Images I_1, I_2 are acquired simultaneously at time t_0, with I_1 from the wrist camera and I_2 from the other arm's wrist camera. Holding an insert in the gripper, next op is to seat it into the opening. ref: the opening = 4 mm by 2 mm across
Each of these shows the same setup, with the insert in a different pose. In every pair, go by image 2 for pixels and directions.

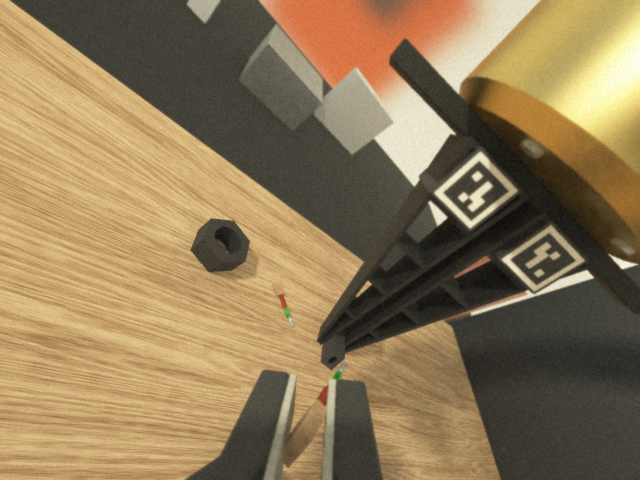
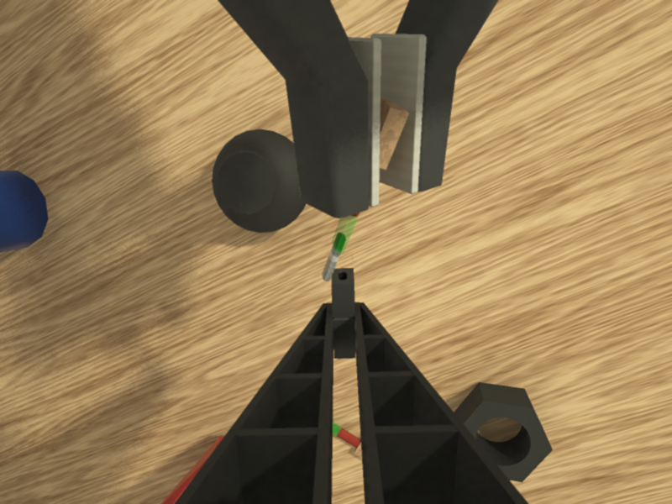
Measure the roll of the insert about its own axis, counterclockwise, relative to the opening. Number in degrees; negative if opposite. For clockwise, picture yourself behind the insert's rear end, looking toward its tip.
8
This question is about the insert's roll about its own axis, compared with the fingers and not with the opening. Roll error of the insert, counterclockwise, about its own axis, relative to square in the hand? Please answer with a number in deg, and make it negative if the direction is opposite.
-31
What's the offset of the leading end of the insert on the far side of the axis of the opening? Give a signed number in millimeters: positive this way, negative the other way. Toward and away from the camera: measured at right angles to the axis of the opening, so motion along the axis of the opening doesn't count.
-1
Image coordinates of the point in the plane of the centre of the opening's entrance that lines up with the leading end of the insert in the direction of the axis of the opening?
(325, 279)
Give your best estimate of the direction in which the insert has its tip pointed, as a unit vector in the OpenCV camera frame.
[-0.33, 0.84, 0.44]
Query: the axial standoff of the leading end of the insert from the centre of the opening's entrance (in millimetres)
1 mm

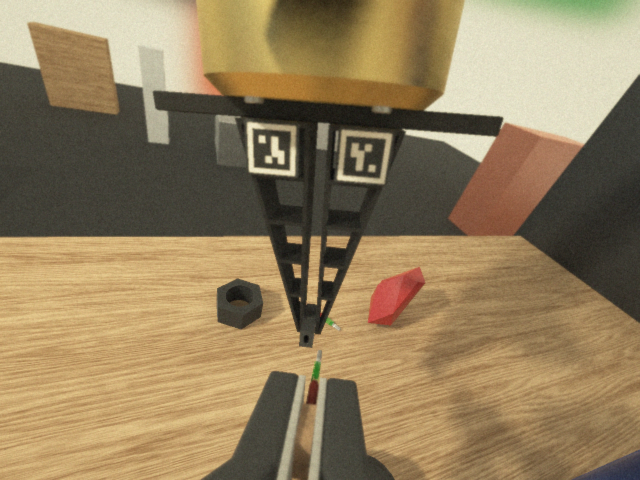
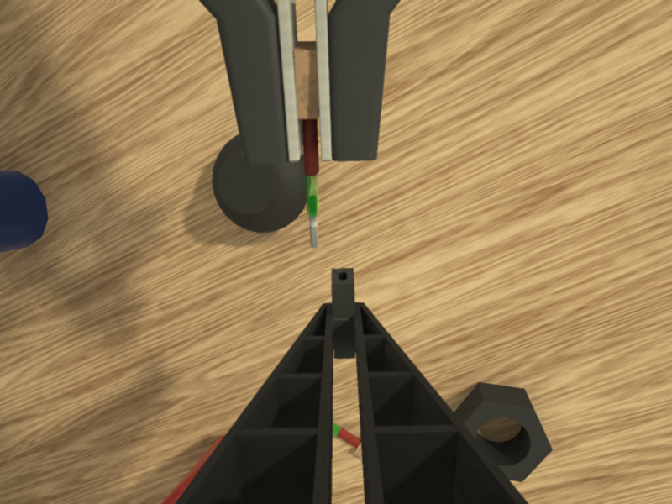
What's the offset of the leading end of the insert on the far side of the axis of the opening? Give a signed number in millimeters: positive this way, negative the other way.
-1
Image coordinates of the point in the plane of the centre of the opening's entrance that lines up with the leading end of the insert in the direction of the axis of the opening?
(316, 278)
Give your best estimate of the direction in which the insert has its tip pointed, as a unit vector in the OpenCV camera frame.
[0.01, 0.84, 0.55]
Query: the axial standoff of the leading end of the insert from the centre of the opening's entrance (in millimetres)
10 mm

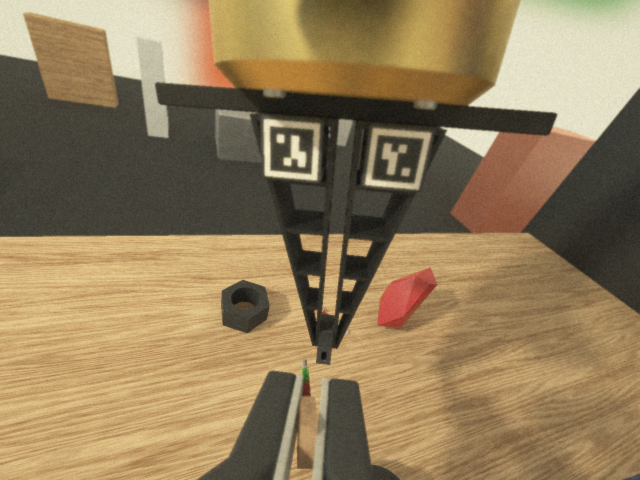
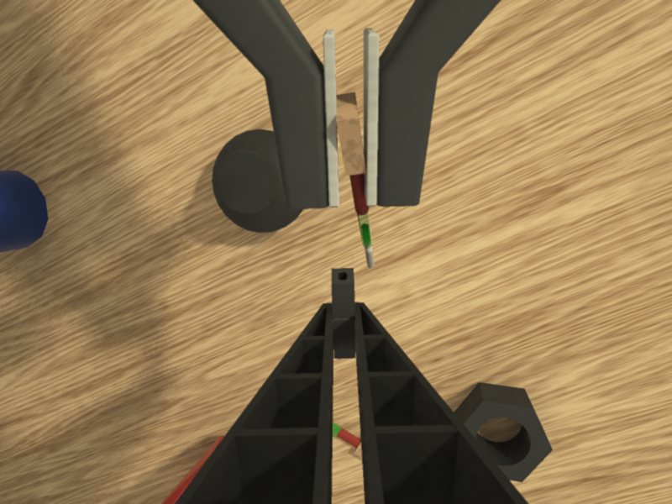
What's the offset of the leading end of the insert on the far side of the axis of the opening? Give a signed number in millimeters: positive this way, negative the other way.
4
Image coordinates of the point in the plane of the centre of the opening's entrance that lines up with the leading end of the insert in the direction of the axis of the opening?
(370, 268)
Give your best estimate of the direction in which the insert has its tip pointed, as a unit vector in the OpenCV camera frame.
[0.16, 0.69, 0.71]
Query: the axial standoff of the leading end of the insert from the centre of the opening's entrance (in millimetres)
2 mm
